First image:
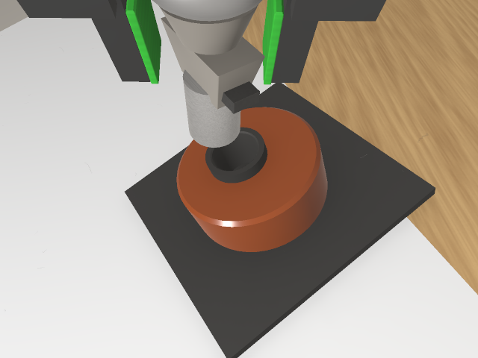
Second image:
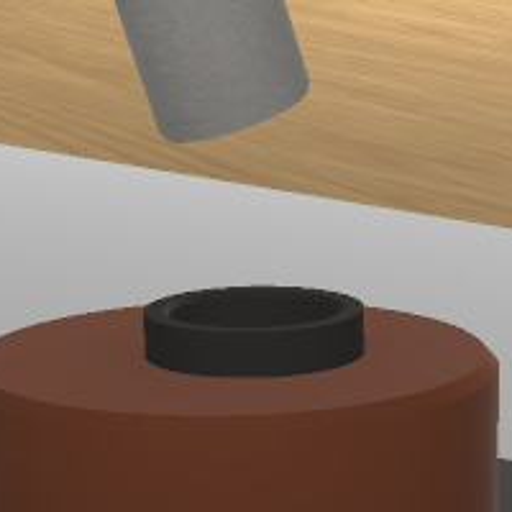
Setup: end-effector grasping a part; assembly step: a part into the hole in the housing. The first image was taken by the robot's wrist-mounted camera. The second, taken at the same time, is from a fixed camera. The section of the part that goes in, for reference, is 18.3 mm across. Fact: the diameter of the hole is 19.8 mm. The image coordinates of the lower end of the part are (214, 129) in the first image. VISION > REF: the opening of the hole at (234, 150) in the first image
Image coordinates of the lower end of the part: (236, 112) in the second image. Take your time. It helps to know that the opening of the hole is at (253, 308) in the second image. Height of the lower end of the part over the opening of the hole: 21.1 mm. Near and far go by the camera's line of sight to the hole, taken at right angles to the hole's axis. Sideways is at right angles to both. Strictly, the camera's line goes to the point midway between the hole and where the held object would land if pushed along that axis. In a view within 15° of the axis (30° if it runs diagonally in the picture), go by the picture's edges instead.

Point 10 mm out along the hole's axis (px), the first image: (226, 134)
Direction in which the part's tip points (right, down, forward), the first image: [-0.02, 0.60, 0.80]
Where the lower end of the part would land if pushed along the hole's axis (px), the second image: (240, 295)
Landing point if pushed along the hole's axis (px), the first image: (232, 164)
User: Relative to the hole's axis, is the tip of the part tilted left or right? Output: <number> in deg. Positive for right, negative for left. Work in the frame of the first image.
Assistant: -16.8
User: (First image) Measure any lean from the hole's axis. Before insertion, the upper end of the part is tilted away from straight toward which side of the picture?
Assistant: Right
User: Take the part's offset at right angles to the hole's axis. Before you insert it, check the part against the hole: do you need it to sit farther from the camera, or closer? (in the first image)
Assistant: Farther
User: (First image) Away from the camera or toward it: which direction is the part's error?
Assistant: Toward the camera.
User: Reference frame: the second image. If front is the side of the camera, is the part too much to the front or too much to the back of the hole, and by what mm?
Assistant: Too much to the back, 7.2 mm.
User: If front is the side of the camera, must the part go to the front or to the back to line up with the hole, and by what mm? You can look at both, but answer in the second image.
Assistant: To the front, 7.2 mm.
